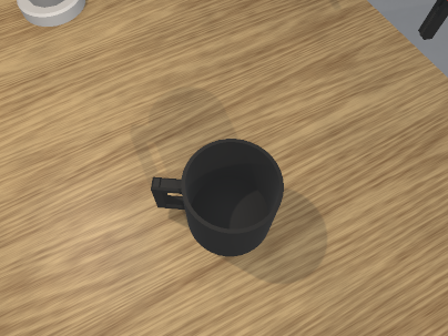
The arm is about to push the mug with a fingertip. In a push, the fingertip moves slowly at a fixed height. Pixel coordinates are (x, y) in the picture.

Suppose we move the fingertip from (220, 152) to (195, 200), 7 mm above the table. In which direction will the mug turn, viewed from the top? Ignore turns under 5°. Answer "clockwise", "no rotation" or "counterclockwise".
counterclockwise
